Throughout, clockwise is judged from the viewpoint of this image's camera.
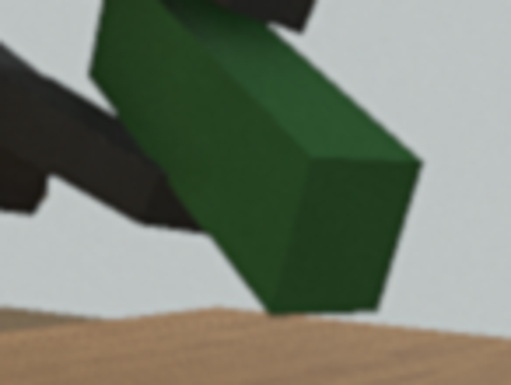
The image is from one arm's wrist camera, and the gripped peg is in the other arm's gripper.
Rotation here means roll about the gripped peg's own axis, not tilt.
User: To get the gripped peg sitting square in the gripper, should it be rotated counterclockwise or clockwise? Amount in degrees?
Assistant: clockwise, 14°
